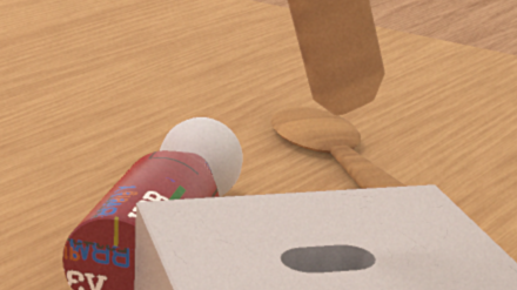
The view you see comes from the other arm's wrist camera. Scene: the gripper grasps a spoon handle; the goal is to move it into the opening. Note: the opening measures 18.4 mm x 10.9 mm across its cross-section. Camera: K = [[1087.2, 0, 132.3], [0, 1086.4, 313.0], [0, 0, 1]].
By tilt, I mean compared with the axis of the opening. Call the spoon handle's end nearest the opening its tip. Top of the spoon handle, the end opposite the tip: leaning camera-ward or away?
Camera-ward
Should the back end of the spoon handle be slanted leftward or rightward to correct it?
It should be slanted rightward.
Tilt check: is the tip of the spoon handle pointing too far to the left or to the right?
right
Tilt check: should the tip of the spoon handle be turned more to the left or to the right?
left
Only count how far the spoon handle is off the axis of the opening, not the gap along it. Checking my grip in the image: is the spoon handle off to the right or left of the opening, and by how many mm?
Right, 1.3 mm
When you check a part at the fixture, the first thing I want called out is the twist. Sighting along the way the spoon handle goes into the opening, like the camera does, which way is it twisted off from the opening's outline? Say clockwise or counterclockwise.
counterclockwise
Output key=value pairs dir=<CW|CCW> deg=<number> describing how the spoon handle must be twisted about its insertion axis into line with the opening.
dir=CW deg=9
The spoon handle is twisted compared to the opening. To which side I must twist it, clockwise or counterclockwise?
Clockwise
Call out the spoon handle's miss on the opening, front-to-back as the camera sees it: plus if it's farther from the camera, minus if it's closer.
+5.1 mm
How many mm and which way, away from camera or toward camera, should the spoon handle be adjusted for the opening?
5.1 mm toward the camera.
